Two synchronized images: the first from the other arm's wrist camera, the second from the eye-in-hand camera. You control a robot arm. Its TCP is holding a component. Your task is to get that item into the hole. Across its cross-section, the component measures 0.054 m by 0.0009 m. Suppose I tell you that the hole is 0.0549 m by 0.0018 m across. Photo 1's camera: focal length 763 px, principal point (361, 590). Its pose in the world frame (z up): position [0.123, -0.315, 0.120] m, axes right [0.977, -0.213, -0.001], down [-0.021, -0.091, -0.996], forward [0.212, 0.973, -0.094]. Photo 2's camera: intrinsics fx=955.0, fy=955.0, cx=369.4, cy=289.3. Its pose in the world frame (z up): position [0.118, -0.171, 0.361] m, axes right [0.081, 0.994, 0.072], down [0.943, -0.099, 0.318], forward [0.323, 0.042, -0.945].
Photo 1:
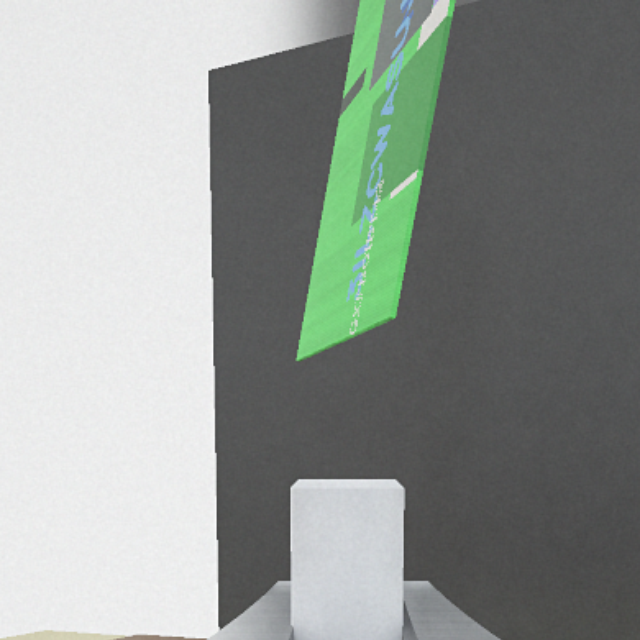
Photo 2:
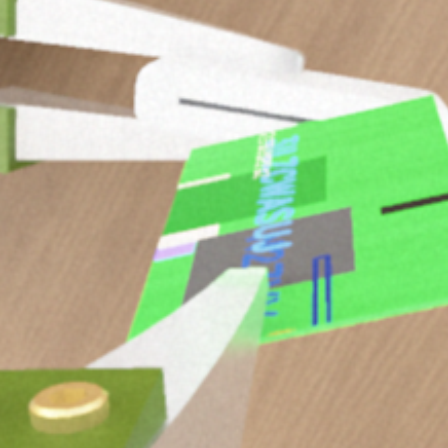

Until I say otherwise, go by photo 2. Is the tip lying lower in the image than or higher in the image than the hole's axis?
Higher

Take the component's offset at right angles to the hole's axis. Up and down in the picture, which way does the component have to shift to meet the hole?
Down

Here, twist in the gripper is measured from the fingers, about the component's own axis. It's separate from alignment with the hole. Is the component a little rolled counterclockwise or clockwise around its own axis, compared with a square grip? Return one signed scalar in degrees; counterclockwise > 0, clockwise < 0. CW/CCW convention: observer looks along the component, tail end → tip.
+12

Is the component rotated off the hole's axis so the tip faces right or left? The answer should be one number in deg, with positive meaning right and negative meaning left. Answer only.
-1

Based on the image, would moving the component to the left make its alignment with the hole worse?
No

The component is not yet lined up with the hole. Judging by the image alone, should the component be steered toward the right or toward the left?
Toward the left

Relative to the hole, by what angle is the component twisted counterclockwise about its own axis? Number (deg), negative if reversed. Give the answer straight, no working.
+22

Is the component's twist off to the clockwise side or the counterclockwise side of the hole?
counterclockwise

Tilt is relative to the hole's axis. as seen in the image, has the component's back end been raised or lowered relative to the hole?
it's been lowered.

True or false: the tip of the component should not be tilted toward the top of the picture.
True
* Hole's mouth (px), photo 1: (356, 481)
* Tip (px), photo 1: (337, 343)
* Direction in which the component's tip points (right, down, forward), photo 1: [-0.19, 0.98, 0.09]
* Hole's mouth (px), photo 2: (291, 119)
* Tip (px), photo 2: (311, 123)
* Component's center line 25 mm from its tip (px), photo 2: (310, 166)
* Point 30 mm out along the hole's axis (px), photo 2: (284, 140)
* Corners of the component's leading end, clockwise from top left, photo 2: (197, 146), (426, 95), (427, 99), (198, 150)
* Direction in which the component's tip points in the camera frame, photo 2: [-0.04, -0.49, 0.87]
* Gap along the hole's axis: 25 mm
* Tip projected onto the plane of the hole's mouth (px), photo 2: (314, 106)
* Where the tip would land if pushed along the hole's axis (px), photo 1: (336, 481)
